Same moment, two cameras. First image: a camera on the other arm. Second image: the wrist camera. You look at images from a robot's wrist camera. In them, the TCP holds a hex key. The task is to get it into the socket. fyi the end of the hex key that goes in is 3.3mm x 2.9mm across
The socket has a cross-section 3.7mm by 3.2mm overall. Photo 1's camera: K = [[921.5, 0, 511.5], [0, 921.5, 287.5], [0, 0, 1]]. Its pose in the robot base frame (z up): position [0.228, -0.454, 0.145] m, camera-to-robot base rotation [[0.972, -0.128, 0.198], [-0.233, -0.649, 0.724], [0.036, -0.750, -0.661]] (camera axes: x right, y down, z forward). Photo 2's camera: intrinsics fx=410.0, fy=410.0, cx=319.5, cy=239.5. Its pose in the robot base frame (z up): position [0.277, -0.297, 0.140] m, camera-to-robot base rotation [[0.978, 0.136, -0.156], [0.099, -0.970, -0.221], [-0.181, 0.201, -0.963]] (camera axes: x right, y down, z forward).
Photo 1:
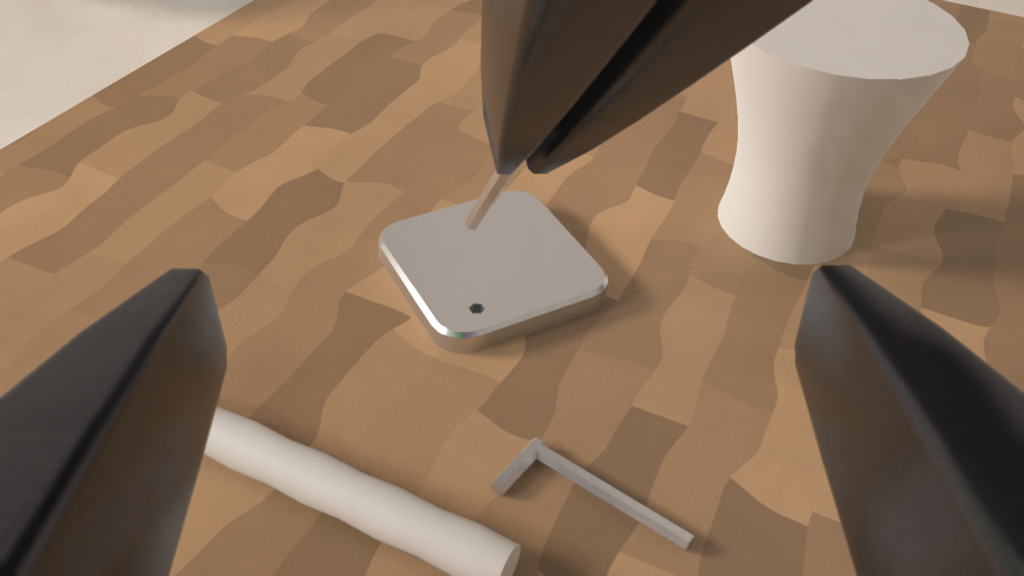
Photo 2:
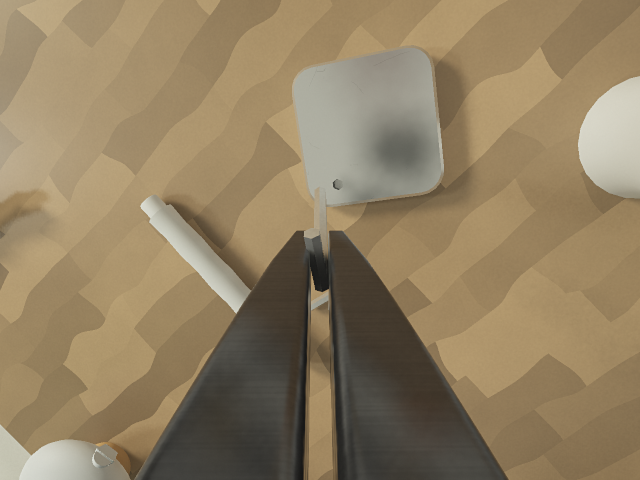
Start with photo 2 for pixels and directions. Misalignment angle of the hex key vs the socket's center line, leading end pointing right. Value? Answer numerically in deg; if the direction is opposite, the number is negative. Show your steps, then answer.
Leading end at [320, 191]
30 mm back along its center line: [321, 265]
If it were straight, that would be at [292, 204]
The difference has a component of 24.2 px right
At about 4.82 px/mm, that's 24.2 / 4.82 = 5.0 mm
Its rear end leans asin(5.0 / 30) = 10° that way, so its leading end points left
Answer: -10
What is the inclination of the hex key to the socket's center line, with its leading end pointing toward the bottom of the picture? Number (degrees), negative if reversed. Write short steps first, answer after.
Leading end at [320, 191]
30 mm back along its center line: [321, 265]
If it were straight, that would be at [292, 204]
The difference has a component of 63.6 px toward the bottom of the picture
At about 4.83 px/mm, that's 63.6 / 4.83 = 13.2 mm
Its rear end leans asin(13.2 / 30) = 26° that way, so its leading end points toward the top of the picture
Answer: -26
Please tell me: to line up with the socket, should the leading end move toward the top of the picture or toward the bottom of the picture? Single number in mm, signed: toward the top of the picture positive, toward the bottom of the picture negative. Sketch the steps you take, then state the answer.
Leading end at [320, 191], socket at [337, 184]
Gap along the axis ≈ 23.8 mm
Pushed straight in, it lands at [333, 185]
Its miss has a component of 0.6 px toward the bottom of the picture
Scale that way ≈ 3.12 px/mm
Offset = 0.6 / 3.12 = 0.2 mm
Answer: 0.2
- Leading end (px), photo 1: [472, 224]
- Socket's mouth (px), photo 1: [477, 308]
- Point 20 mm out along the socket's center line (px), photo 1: [478, 237]
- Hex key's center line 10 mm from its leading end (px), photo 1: [487, 199]
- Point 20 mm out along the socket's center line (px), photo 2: [327, 189]
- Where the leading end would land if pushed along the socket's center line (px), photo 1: [471, 310]
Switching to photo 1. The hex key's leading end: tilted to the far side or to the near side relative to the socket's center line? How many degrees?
23° to the far side
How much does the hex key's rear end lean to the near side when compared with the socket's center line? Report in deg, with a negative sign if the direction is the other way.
23
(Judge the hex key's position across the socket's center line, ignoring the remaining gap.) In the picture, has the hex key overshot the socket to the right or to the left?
It has overshot to the left.
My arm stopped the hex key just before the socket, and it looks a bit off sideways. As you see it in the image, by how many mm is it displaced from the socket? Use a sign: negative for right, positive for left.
+1.3 mm
